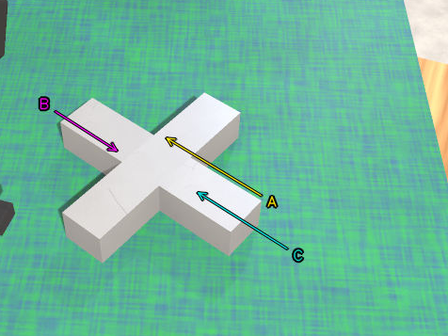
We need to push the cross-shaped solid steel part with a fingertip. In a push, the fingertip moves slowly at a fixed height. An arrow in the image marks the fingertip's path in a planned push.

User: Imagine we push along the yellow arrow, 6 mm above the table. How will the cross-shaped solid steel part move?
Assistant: It slides, and turns counterclockwise by about 30° (seen from above).
